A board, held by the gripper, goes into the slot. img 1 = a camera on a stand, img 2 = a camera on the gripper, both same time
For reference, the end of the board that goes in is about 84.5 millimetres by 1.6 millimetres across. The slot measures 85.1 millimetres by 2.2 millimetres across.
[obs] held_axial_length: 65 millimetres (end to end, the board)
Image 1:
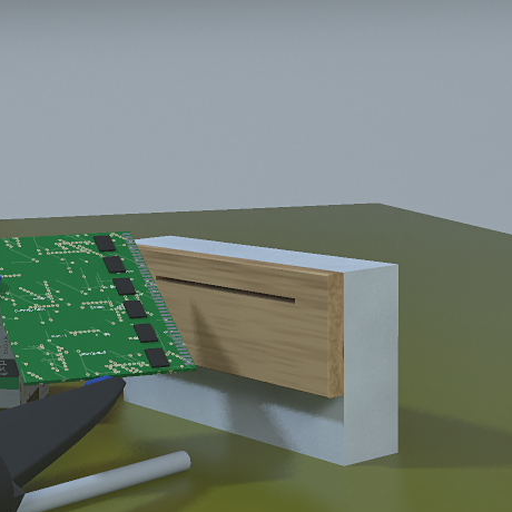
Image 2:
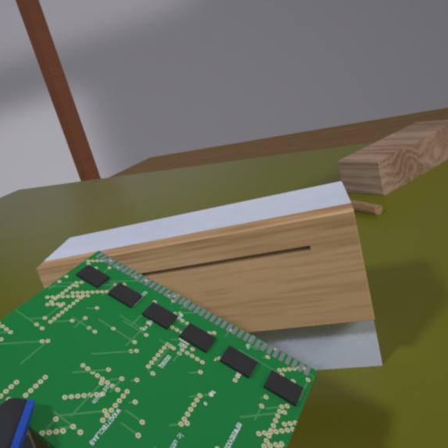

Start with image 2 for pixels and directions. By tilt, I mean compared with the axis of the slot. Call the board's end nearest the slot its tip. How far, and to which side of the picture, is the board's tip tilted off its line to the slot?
15° to the right
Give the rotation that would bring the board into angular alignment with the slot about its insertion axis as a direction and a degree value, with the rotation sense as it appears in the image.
anticlockwise 30 deg
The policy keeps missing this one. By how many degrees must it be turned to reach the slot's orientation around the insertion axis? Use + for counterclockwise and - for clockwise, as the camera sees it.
30°
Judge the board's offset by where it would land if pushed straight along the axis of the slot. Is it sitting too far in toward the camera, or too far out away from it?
Too far in toward the camera
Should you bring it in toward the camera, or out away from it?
Out away from it
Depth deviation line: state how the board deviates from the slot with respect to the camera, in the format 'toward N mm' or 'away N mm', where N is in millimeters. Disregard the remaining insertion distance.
toward 2.4 mm
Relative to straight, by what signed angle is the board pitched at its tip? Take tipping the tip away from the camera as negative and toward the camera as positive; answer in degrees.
+10°
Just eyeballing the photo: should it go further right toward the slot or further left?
It should go further left.
